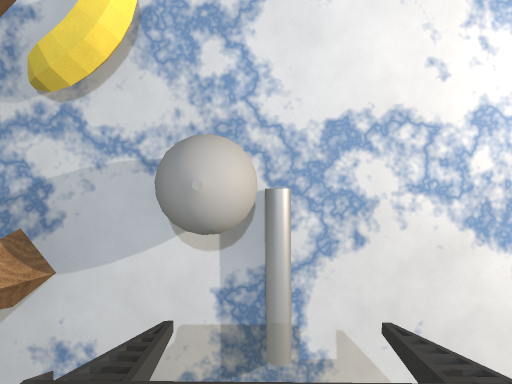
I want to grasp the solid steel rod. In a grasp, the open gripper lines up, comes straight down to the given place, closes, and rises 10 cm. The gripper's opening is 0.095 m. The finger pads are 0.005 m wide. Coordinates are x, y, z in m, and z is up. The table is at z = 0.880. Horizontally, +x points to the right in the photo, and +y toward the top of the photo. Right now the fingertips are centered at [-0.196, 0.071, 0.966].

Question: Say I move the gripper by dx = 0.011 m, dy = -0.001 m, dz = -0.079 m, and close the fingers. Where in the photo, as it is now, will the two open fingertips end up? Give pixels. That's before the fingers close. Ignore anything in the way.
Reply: [219, 275] and [350, 276]

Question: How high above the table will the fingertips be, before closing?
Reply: 0.006 m

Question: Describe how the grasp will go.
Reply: It's held firmly, and lifts cleanly.
